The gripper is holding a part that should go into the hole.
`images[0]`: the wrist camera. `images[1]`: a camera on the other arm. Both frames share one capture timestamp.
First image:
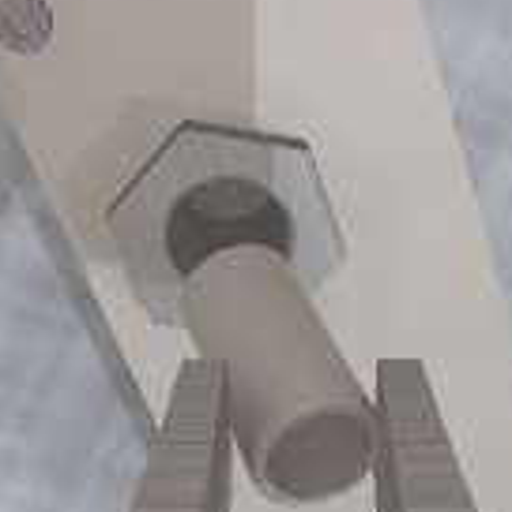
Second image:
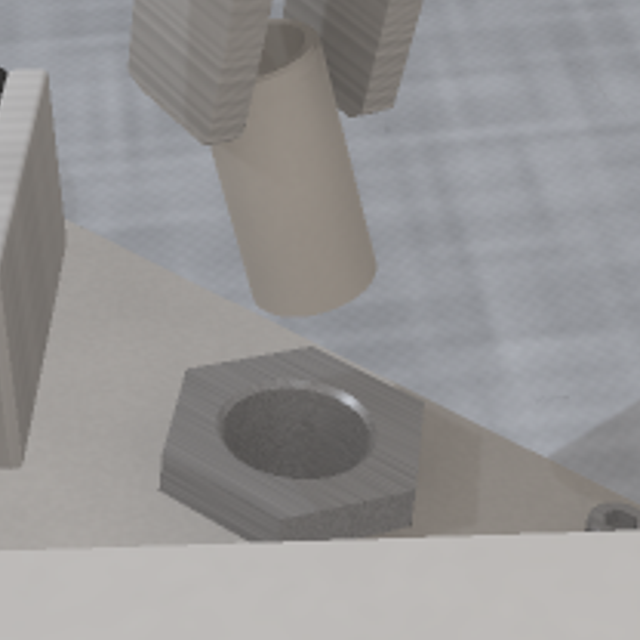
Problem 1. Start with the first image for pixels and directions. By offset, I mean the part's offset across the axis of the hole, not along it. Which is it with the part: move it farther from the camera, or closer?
Move it farther from the camera, 1 mm.
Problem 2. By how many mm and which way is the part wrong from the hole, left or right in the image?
1 mm right
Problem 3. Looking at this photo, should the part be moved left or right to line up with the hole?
It should be moved left.
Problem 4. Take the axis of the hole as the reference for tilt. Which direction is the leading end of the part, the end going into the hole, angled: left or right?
left
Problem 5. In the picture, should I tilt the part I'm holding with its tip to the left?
No
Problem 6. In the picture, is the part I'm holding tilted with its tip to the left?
Yes
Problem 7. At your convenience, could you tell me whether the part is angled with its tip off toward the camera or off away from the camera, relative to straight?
Toward
